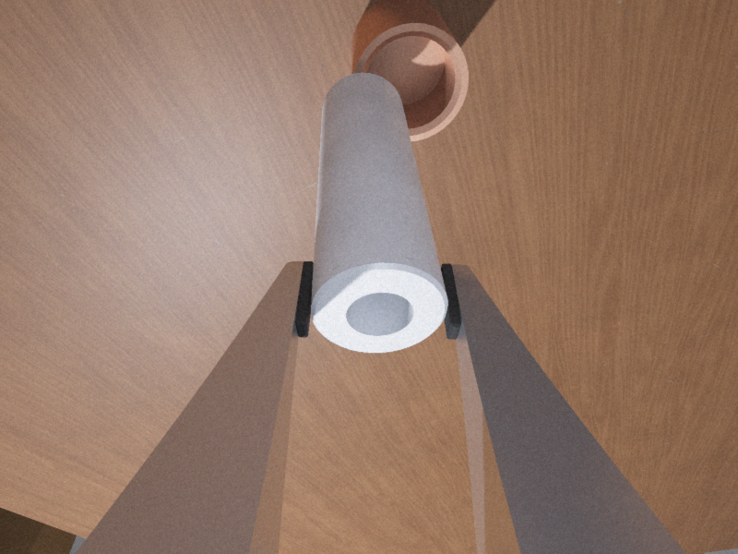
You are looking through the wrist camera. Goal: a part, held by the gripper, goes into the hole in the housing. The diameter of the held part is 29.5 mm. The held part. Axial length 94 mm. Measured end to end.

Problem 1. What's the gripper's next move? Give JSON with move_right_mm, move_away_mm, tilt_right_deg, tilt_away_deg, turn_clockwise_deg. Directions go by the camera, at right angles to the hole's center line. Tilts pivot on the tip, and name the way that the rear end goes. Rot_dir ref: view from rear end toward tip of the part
{"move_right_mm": 18.7, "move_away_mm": -3.4, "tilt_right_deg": 0, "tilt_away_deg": -2, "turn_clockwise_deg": 0}
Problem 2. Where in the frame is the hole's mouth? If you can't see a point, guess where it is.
(410, 87)
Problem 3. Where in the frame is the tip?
(362, 114)
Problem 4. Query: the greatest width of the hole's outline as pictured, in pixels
96 px
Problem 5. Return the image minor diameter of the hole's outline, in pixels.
88 px
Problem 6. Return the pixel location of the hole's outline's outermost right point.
(456, 77)
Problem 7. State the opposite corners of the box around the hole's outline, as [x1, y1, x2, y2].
[365, 37, 455, 131]
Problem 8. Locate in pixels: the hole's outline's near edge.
(404, 38)
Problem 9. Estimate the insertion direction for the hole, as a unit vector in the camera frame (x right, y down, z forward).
[-0.04, -0.69, 0.72]
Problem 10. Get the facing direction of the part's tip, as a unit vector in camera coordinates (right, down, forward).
[-0.05, -0.71, 0.70]
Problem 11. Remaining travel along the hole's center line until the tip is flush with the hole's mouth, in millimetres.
6 mm
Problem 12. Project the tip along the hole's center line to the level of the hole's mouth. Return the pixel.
(362, 107)
